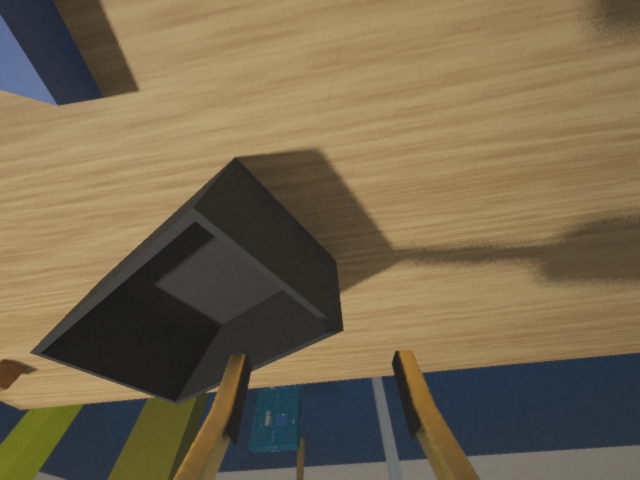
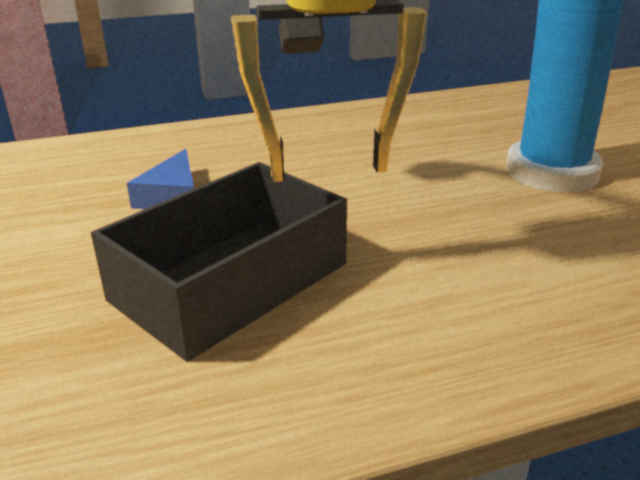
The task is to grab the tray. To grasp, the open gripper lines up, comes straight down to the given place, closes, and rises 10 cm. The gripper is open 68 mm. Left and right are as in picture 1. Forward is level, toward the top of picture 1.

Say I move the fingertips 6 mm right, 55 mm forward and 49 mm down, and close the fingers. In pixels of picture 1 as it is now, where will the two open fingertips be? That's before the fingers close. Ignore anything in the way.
(264, 207) and (399, 204)

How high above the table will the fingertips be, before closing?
28 mm

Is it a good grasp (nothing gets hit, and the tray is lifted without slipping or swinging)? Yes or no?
No
